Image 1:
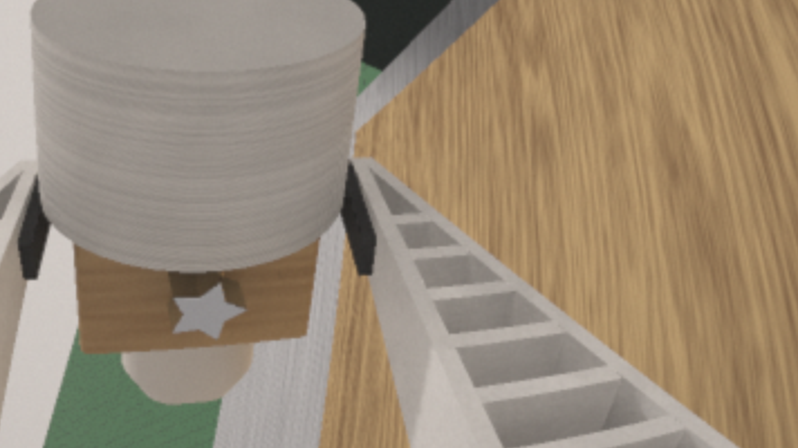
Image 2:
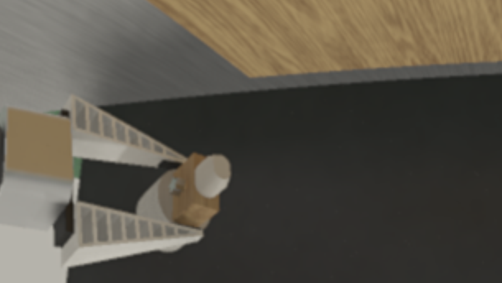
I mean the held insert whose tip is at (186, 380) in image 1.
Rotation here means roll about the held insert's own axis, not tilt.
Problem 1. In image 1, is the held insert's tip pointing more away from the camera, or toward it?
Away
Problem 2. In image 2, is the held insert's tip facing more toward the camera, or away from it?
Toward
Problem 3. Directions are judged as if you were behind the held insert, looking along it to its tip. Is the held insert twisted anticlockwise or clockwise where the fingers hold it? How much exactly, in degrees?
Anticlockwise, 8°
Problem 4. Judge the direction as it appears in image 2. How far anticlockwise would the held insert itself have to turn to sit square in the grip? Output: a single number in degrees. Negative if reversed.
8
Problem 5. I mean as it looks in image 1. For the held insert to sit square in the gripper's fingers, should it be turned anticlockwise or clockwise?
Clockwise
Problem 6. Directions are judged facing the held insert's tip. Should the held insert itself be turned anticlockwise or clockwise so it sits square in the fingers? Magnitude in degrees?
Anticlockwise, 8°
